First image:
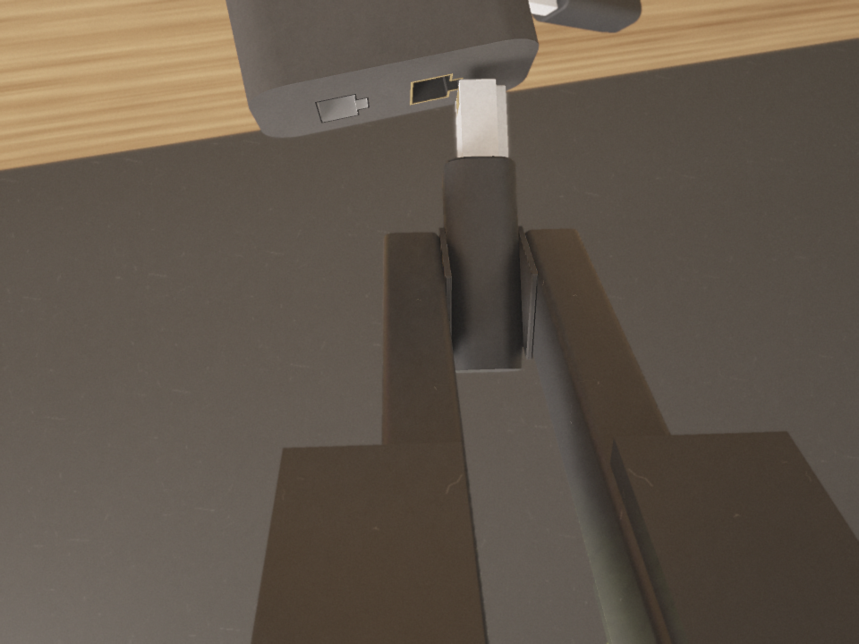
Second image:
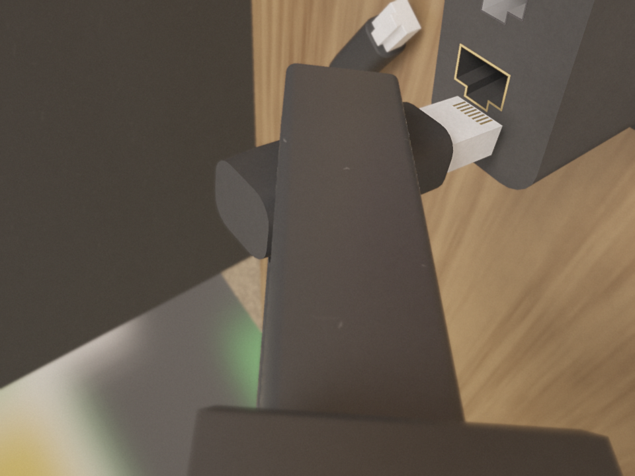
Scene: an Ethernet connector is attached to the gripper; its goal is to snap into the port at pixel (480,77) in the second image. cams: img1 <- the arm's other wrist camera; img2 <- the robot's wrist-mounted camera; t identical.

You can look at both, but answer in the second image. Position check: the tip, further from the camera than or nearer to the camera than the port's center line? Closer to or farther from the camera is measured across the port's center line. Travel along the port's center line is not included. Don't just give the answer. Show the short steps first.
The second image: tip at (475, 124), port at (480, 77)
The first image: tip at (475, 90), port at (430, 89)
Let g be the gap along the axis, d the offset away from the second image's camera, and s the offset downward in the second image
s ≈ 7.7 mm
In the second image it looks 4.5 mm out along the axis: 0.77 g + 0.64 d - 0.03 s = 4.5
In the first image it looks 8.2 mm across the axis (right is positive): 0.68 d + 0.74 s = 8.2
Solving: g = 3.1 mm, d = 3.7 mm
=> Further

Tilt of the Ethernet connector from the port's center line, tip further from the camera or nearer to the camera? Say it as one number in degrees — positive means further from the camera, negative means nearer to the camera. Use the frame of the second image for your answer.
9

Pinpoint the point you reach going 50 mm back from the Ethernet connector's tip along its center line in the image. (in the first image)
(484, 353)

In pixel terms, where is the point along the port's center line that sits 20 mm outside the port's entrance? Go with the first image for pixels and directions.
(453, 189)

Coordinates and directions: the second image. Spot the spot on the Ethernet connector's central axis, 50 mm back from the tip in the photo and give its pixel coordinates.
(258, 203)

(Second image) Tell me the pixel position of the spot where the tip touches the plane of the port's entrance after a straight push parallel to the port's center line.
(486, 119)

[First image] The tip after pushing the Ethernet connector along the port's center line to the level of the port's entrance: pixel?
(471, 75)

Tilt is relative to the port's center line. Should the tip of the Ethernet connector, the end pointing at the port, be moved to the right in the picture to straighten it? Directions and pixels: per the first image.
No

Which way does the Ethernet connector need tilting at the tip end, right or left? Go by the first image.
Left
